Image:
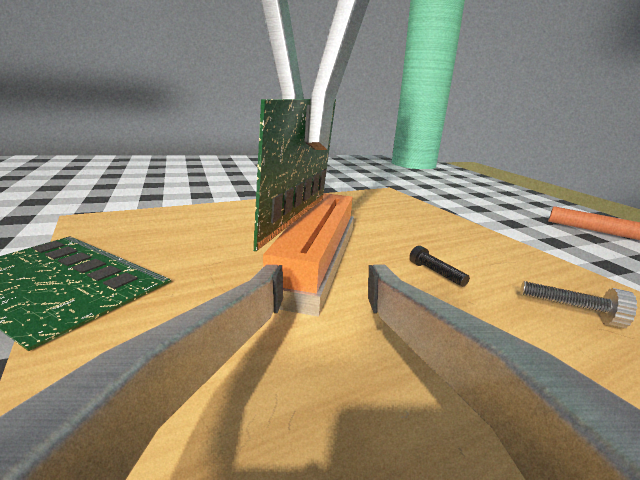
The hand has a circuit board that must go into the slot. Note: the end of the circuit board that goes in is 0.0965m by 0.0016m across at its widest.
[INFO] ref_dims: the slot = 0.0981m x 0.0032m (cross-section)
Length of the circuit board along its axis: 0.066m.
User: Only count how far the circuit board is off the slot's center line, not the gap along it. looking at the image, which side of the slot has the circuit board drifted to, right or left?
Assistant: left

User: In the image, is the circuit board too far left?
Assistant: Yes

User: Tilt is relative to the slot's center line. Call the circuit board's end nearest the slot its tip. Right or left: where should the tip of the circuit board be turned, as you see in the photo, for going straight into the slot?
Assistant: right

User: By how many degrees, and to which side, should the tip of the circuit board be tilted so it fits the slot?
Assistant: 4° to the right

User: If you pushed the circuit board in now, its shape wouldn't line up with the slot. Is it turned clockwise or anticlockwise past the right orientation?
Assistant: It's turned clockwise past it.

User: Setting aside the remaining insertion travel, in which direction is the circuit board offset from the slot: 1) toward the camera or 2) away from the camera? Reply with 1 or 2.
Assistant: 1

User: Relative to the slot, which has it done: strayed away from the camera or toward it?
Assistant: toward

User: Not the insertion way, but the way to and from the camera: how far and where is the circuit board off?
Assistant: 9 mm too close to the camera
